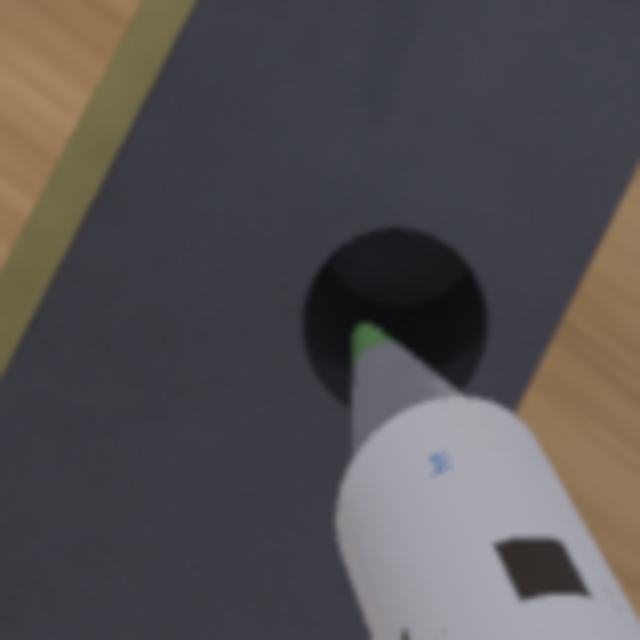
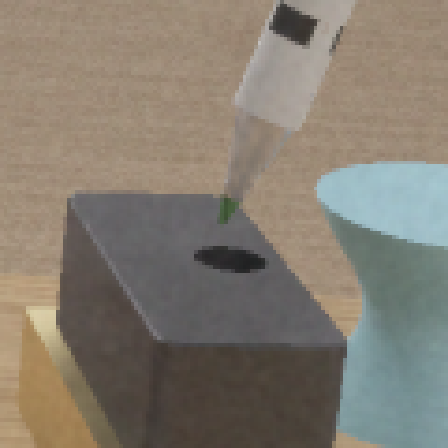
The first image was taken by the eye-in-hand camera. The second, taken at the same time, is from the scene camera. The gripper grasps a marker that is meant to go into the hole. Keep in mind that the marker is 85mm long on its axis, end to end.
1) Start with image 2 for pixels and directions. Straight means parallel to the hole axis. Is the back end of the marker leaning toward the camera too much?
No

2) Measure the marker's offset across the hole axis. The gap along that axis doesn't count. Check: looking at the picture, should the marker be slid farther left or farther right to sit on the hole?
Farther right

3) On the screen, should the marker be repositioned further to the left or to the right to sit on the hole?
It should be repositioned further to the right.

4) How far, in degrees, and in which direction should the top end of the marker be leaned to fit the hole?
16° to the left

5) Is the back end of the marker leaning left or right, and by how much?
Right, 16°

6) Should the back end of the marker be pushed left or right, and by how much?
Left, 16°
